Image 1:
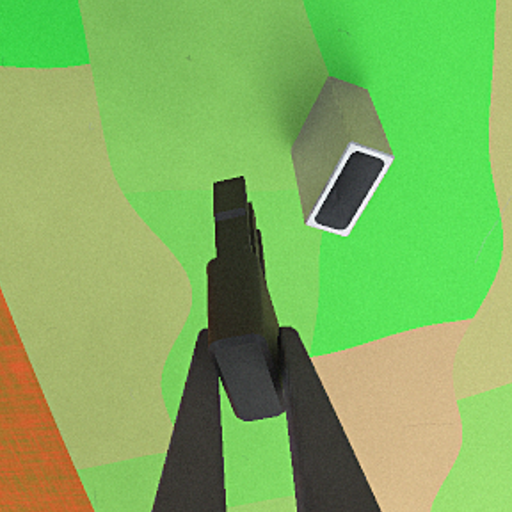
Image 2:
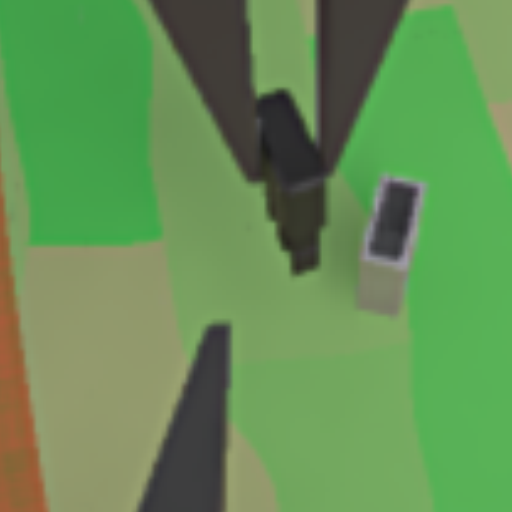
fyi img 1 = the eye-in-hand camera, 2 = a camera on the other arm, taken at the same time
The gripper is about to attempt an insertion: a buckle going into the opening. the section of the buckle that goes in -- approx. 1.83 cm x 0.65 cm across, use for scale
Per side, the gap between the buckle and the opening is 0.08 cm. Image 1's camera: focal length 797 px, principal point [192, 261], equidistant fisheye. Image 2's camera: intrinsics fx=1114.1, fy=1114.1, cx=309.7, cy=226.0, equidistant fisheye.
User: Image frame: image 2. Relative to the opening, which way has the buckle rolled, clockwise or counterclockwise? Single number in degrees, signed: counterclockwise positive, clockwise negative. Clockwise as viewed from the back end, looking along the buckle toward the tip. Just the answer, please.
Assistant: 36
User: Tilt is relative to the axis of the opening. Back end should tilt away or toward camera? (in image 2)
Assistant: away
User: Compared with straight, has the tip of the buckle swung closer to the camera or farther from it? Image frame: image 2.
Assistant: farther
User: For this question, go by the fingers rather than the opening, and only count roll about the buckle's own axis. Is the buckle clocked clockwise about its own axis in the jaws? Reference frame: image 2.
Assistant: no
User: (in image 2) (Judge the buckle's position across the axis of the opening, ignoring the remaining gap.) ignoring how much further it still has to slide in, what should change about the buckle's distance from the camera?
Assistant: make it farther
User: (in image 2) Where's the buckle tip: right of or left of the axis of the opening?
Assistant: left
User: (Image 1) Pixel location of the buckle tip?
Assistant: [238, 209]
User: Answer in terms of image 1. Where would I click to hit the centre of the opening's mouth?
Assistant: [349, 192]
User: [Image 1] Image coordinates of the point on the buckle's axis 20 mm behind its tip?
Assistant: [242, 275]
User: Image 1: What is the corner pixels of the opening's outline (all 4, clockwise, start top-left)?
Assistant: [353, 149], [387, 160], [344, 232], [312, 222]
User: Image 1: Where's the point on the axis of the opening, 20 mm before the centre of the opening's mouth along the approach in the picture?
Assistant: [365, 253]
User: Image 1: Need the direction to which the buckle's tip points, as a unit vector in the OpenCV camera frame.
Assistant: [0.00, -0.67, 0.74]
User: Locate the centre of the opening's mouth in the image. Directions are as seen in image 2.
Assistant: [393, 219]
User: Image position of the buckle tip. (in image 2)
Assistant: [293, 241]
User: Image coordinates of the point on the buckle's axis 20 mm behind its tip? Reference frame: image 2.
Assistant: [290, 201]
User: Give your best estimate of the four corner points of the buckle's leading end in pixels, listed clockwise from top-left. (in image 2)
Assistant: [266, 215], [293, 206], [320, 267], [293, 277]
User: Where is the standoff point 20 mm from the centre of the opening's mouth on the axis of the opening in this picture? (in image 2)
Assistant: [399, 175]
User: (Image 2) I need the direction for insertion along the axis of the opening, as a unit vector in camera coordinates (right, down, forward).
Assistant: [0.01, 0.46, 0.89]
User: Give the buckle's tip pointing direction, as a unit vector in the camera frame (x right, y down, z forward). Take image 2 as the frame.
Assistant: [0.01, 0.43, 0.90]
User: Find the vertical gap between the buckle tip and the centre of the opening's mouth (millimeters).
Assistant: 1
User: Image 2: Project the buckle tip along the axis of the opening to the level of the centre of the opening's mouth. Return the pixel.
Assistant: [293, 243]
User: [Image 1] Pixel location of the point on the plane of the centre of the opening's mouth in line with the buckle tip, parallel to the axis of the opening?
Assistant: [237, 206]
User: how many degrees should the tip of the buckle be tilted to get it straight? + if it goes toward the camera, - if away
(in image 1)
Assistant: -2°
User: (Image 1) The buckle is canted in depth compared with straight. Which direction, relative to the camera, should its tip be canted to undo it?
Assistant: Away from the camera
